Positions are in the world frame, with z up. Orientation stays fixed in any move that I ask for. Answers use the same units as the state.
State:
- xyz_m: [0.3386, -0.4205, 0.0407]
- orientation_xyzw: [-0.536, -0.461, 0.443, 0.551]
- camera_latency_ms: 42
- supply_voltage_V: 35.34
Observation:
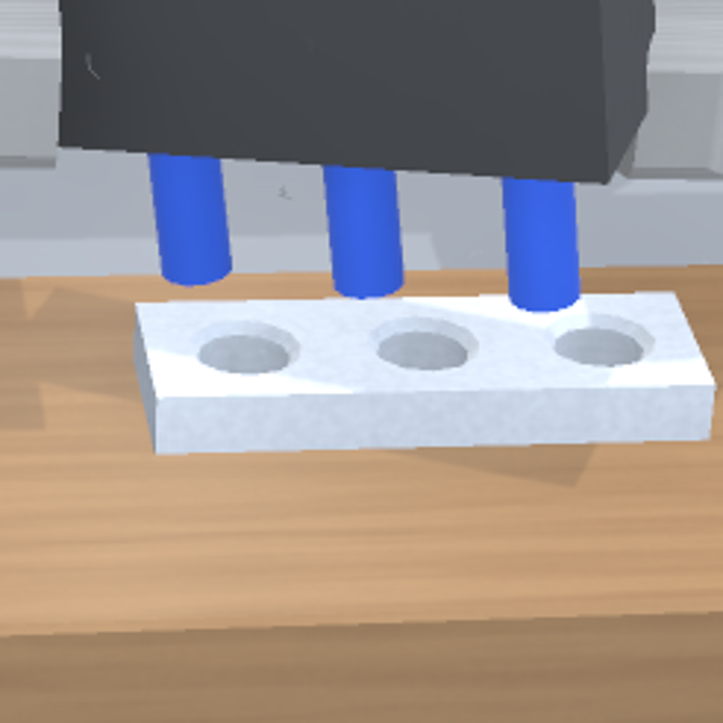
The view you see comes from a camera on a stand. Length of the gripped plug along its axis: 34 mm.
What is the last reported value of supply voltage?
35.34 V
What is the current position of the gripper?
[0.3386, -0.4205, 0.0407]
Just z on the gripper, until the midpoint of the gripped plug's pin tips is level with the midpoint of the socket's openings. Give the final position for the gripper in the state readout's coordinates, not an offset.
[0.3386, -0.4205, 0.0363]
